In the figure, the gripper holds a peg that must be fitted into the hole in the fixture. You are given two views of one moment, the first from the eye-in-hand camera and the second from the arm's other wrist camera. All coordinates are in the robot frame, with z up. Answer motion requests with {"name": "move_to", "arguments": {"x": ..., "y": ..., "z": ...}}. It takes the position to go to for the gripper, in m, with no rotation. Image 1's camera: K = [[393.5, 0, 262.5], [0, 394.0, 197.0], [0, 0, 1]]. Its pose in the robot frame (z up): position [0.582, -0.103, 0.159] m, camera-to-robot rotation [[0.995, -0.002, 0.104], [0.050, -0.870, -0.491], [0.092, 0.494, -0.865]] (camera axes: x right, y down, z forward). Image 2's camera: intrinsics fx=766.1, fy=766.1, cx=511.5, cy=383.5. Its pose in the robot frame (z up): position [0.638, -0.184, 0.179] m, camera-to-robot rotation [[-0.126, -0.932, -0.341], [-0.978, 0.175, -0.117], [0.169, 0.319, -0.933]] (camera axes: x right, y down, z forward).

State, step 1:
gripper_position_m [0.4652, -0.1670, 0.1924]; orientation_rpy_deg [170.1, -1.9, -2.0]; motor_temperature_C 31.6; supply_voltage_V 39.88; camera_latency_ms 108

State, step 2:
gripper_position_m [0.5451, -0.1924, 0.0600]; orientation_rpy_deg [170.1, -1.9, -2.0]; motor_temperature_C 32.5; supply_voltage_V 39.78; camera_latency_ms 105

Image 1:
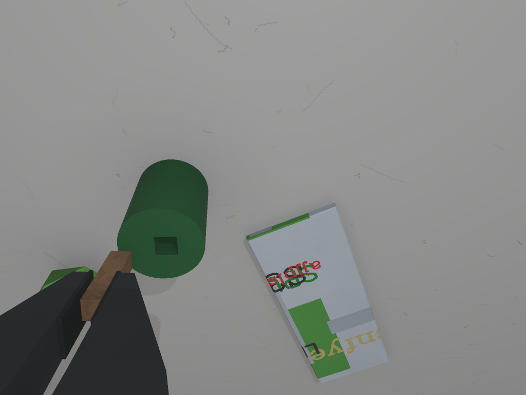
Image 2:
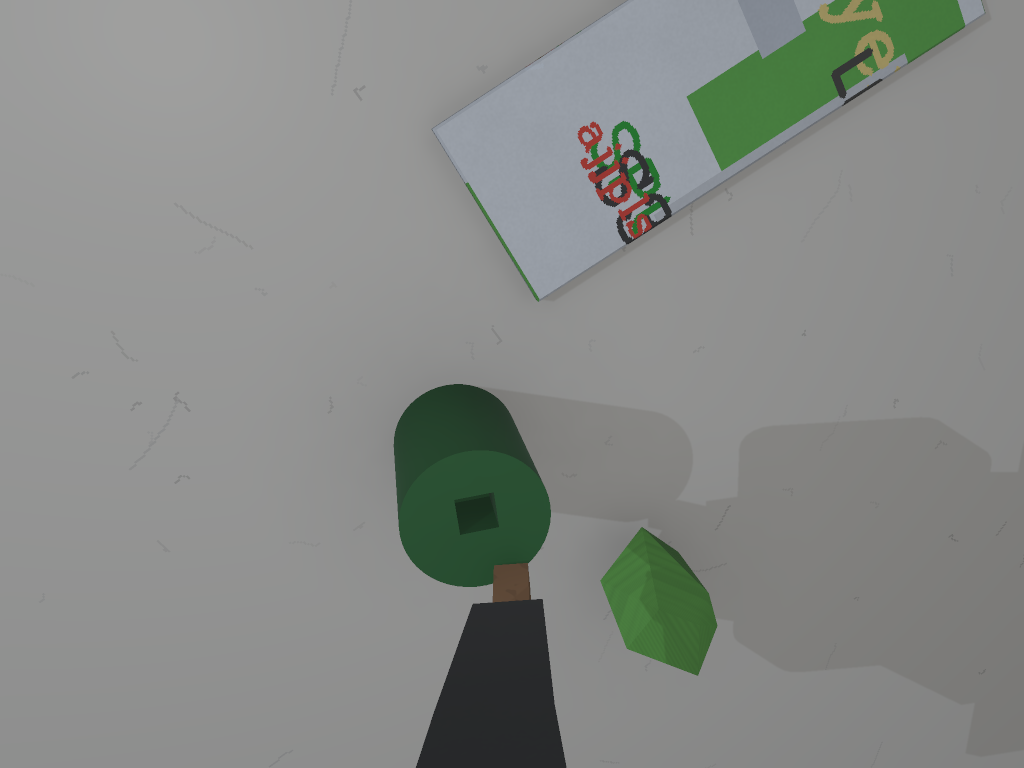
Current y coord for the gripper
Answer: -0.1924 m
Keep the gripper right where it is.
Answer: {"name": "move_to", "arguments": {"x": 0.5451, "y": -0.1924, "z": 0.0600}}
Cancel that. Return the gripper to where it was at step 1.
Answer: {"name": "move_to", "arguments": {"x": 0.4652, "y": -0.1670, "z": 0.1924}}
